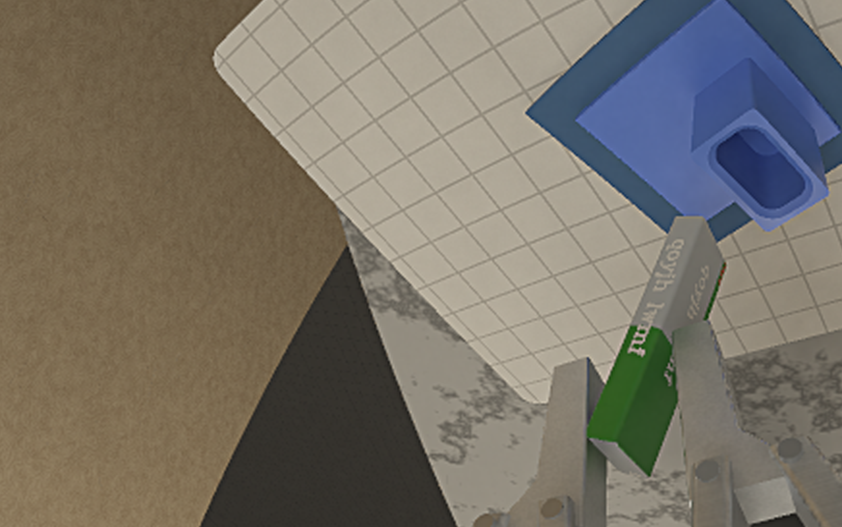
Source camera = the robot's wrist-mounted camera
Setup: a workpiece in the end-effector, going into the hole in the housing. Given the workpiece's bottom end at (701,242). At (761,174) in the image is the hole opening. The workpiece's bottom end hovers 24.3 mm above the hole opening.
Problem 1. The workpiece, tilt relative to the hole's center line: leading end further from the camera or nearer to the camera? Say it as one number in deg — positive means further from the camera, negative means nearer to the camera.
-13

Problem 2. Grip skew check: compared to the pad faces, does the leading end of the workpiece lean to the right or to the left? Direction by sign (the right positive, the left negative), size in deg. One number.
28

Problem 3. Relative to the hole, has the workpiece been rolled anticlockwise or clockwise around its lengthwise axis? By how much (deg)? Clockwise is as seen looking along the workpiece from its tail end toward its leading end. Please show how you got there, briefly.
Across its leading end, its midline runs from (687,241) to (716,242)
Matched to the hole, that would run from (690,245) to (713,237)
So it's rolled about 24° clockwise
So: clockwise, 24 degrees

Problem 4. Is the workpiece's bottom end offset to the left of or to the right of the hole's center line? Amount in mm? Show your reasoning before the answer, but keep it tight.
Leading end at (701,242), hole at (761,174)
Gap along the axis ≈ 24.3 mm
Pushed straight in, it lands at (704,189)
Its miss has a component of 57.8 px to the left
Scale that way ≈ 3.5 px/mm
Offset = 57.8 / 3.5 = 16.5 mm
So: left, 16.5 mm

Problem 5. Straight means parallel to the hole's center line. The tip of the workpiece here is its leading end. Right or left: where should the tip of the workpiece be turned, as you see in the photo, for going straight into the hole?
left

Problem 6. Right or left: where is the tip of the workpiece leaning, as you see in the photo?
right

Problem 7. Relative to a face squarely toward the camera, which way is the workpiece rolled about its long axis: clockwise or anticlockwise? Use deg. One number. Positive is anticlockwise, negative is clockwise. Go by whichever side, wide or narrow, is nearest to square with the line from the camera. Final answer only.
32

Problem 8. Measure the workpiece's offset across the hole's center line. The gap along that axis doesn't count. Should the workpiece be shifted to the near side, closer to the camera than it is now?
Yes

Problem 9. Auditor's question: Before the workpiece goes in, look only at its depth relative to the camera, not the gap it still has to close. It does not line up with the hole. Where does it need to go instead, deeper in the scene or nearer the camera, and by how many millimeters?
Nearer the camera, 5.3 mm
